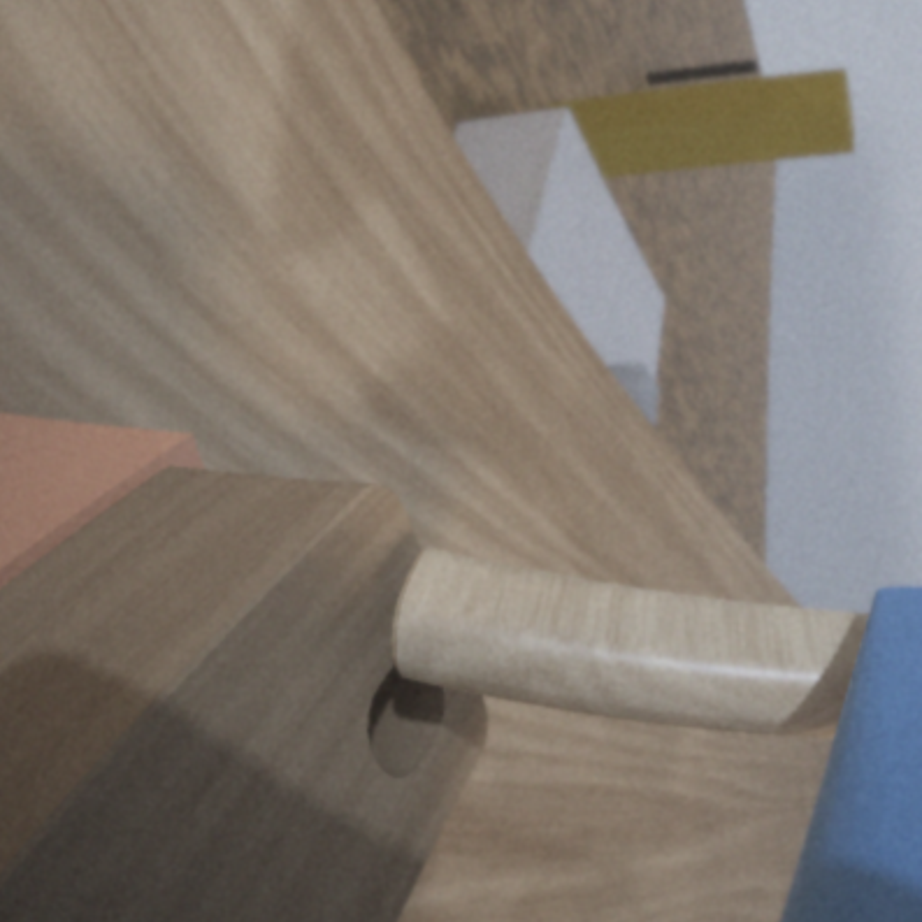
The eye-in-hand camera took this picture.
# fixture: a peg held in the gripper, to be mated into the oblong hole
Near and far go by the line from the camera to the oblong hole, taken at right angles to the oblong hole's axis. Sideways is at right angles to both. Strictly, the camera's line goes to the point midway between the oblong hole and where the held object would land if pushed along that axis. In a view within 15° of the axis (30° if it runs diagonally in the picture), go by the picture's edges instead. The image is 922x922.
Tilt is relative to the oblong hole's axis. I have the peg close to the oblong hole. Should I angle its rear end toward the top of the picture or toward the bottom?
Top
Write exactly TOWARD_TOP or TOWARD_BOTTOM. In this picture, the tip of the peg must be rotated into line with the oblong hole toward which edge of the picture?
TOWARD_BOTTOM
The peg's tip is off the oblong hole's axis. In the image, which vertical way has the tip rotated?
Up
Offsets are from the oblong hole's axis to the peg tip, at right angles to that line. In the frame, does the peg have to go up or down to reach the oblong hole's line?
It has to go down in the frame.
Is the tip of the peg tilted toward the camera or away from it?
toward
